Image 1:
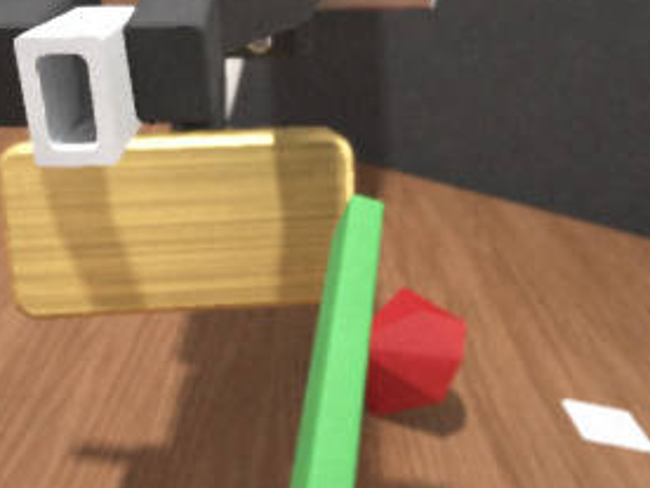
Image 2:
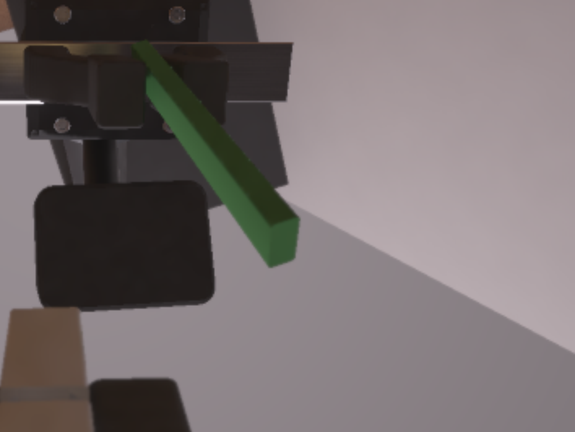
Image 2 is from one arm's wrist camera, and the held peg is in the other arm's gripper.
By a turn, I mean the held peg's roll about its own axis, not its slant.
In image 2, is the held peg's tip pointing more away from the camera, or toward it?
Toward

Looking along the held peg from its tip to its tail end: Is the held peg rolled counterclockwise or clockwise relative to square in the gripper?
Counterclockwise

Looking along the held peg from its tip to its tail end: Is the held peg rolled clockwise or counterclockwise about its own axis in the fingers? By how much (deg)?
Counterclockwise, 14°
